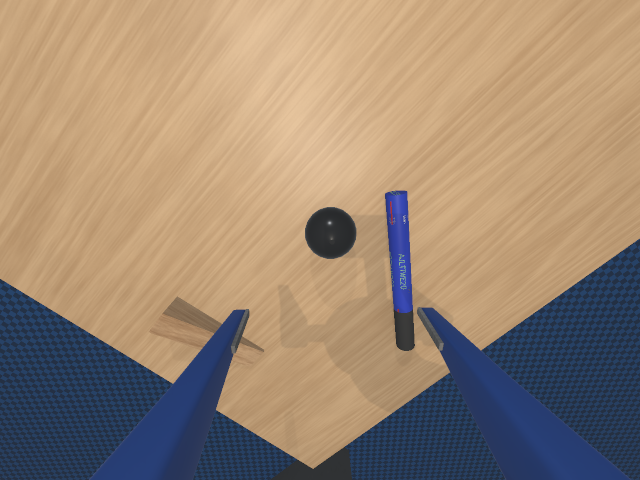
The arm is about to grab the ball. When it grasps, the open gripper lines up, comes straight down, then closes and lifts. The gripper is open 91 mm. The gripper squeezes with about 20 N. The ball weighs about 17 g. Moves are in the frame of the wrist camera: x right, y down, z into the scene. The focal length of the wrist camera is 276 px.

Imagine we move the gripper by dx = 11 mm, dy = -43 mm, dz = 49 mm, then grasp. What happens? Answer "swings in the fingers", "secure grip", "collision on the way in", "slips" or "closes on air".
secure grip

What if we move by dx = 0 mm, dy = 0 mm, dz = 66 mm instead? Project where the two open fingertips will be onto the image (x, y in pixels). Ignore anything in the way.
(271, 289) and (387, 288)

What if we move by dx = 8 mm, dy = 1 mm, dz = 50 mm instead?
(277, 294) and (402, 293)
